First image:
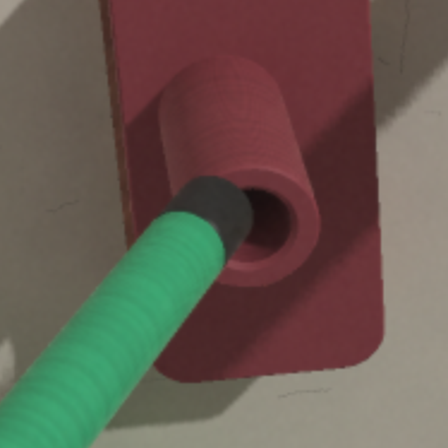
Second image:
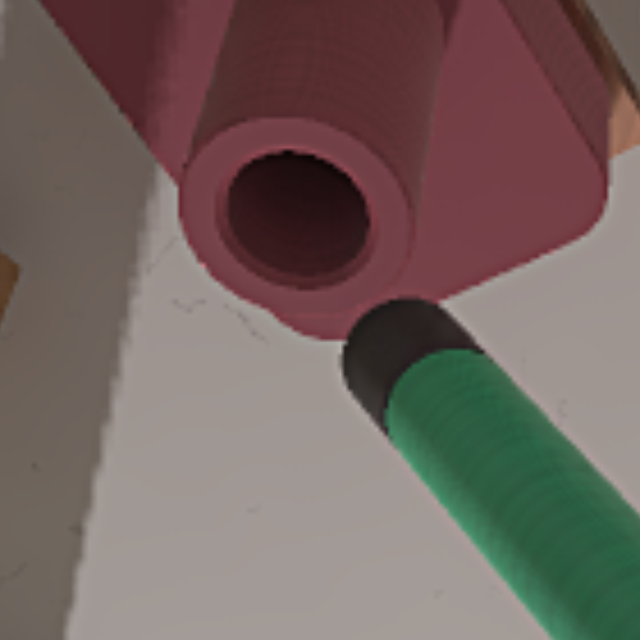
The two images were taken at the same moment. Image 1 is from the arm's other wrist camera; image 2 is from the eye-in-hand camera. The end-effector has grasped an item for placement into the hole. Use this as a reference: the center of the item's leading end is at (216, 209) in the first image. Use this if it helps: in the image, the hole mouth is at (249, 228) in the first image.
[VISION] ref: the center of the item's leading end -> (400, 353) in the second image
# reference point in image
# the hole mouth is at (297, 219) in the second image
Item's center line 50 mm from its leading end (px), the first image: (66, 397)
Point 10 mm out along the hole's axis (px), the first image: (258, 265)
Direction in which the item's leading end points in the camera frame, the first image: [0.48, -0.39, 0.78]
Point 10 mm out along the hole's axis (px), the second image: (283, 279)
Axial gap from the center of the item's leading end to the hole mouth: 11 mm
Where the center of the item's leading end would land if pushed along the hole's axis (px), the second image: (410, 287)
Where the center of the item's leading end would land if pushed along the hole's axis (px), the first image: (208, 171)
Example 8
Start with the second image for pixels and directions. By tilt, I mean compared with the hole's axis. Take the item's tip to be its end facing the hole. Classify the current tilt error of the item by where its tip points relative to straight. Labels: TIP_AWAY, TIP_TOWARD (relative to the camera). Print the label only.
TIP_AWAY
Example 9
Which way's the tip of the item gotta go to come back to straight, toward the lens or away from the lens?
Toward
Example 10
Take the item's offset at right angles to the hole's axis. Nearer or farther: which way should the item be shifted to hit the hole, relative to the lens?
Nearer
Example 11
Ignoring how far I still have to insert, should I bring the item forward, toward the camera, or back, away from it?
I should bring it forward.
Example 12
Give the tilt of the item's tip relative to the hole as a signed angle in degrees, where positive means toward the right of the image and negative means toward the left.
-20.7°
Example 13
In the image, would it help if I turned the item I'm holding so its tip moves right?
Yes
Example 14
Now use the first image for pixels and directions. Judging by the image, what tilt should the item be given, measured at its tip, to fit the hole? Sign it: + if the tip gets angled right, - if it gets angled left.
-23.5°
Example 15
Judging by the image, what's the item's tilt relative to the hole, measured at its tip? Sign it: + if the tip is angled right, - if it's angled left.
23.5°
